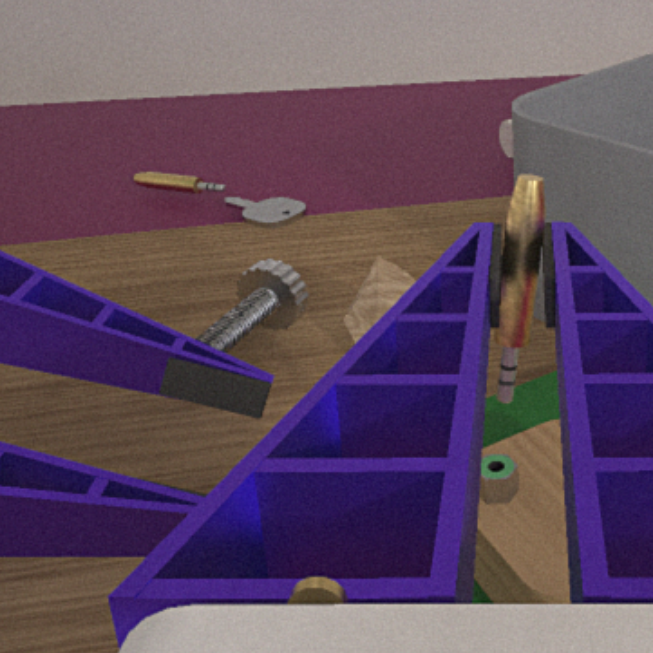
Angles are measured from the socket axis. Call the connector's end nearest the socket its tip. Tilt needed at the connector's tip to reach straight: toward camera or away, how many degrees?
Away, 8.3°

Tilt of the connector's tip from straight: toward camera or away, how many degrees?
Toward, 8.3°

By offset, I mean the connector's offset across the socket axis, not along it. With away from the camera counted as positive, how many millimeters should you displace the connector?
-1.4 mm

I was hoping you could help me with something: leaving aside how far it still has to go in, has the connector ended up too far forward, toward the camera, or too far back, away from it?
back

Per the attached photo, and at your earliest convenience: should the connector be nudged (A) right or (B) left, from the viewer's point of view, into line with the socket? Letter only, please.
B

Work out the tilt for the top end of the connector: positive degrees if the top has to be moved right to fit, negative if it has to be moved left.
-8.4°
